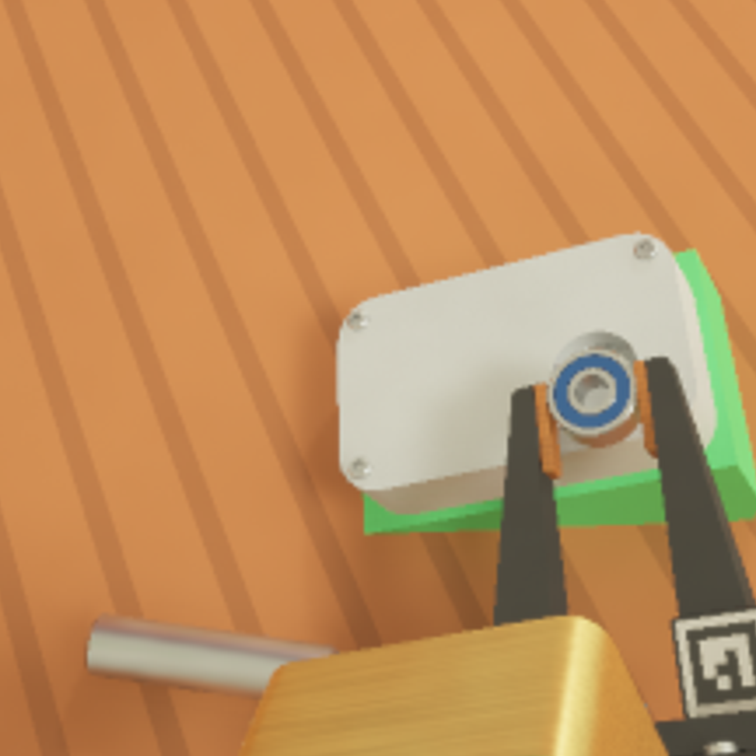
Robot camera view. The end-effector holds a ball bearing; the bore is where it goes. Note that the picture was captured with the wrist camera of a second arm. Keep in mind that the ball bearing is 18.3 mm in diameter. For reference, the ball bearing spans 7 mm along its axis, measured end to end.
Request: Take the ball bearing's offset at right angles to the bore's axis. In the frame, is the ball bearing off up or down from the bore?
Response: down
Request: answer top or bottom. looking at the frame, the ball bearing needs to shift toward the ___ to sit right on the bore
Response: top
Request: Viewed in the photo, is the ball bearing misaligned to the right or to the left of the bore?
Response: Right
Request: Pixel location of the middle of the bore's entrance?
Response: (594, 372)
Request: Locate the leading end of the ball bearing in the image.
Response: (600, 403)
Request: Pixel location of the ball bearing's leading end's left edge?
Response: (556, 410)
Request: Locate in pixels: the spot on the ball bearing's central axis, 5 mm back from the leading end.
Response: (593, 393)
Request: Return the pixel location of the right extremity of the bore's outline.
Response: (638, 364)
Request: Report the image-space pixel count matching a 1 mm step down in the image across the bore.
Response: 4.4
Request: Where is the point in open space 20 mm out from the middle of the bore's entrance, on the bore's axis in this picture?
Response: (564, 333)
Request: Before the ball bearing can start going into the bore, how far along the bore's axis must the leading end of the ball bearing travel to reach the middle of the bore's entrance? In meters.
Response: 0.0098 m
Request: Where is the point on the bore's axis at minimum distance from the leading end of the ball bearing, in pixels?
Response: (580, 354)
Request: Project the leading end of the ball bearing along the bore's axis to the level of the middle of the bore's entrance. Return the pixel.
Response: (614, 421)
